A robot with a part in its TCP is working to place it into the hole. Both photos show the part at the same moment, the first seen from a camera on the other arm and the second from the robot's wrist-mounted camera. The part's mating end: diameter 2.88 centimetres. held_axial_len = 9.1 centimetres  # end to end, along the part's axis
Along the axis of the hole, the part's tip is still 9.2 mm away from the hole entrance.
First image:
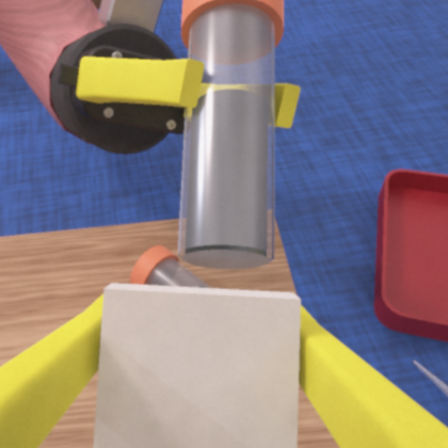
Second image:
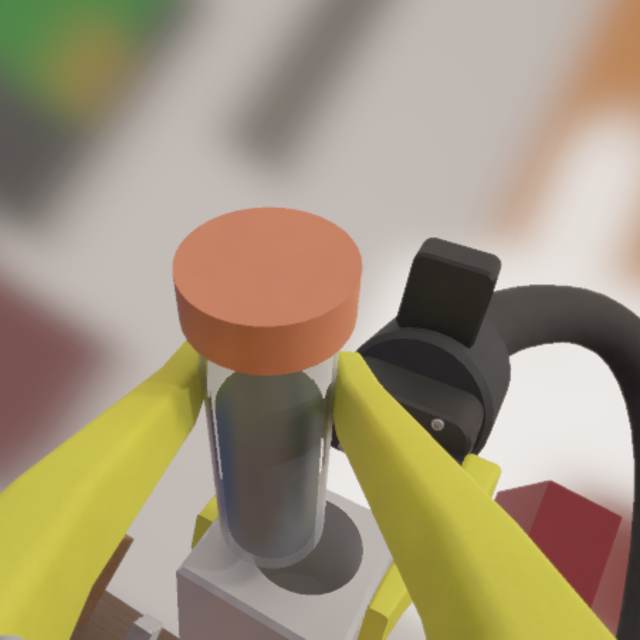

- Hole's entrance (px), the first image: (193, 289)
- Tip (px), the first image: (225, 260)
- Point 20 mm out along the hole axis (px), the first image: (196, 220)
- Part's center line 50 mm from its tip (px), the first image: (229, 110)
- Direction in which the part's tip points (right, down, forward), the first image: [-0.06, 0.97, -0.25]
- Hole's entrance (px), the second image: (305, 541)
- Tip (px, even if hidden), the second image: (271, 519)
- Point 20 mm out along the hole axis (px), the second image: (311, 495)
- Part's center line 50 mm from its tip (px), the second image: (269, 403)
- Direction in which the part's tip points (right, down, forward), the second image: [0.05, 0.74, 0.67]
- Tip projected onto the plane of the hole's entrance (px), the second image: (269, 539)
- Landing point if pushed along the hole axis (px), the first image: (224, 290)
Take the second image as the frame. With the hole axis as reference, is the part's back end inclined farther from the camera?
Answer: No
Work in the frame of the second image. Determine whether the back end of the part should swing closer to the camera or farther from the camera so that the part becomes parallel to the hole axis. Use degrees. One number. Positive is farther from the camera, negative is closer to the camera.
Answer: +8
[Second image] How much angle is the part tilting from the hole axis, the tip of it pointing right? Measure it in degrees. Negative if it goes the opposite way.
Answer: +3
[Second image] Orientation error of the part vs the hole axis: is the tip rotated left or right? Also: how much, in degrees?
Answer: Right, 3°
